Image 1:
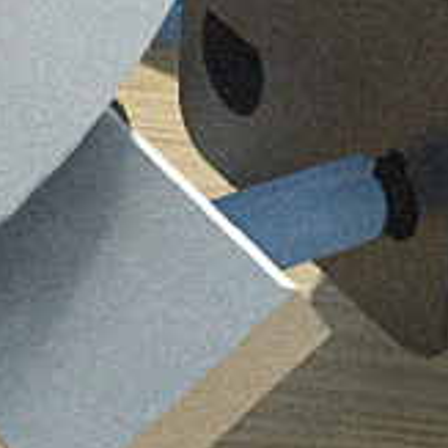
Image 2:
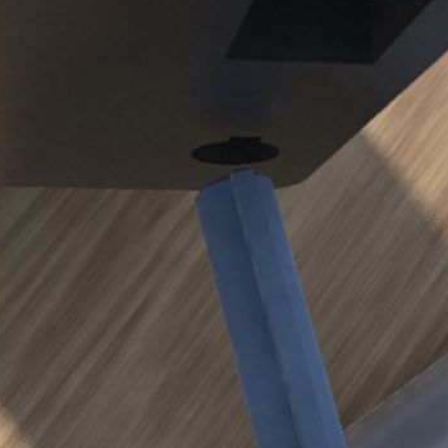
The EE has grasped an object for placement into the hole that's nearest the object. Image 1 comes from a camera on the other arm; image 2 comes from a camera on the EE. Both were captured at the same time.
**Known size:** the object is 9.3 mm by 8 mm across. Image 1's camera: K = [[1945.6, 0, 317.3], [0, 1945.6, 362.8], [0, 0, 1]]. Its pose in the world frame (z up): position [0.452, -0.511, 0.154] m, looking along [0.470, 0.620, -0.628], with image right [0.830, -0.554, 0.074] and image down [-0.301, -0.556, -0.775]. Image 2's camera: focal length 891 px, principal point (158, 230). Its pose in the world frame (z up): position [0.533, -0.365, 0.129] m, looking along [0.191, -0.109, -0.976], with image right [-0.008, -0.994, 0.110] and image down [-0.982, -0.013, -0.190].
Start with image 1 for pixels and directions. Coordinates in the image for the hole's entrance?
(392, 199)

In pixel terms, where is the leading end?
(360, 201)

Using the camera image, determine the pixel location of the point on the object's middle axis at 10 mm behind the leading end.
(292, 224)

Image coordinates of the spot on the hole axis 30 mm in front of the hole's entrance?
(137, 281)

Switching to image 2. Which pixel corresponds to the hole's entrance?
(235, 153)

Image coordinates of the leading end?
(231, 187)

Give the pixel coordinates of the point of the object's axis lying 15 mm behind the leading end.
(269, 329)

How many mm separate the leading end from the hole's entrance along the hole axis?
3.7 mm

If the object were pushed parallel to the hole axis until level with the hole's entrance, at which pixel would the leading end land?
(231, 151)

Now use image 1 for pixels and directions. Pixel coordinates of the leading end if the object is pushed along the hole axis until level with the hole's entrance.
(390, 192)

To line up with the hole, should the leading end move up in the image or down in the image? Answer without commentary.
down

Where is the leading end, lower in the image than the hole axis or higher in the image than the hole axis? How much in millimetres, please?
0.8 mm higher

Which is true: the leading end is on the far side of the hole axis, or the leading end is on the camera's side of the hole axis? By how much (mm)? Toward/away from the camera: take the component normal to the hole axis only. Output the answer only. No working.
0.0 mm

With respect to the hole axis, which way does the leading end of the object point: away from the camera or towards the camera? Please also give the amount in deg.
14.3° away

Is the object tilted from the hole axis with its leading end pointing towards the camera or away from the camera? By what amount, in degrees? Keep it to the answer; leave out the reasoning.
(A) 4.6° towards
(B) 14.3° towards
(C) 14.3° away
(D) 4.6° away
C

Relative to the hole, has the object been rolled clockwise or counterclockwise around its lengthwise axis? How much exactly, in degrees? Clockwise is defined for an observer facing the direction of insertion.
0.0°
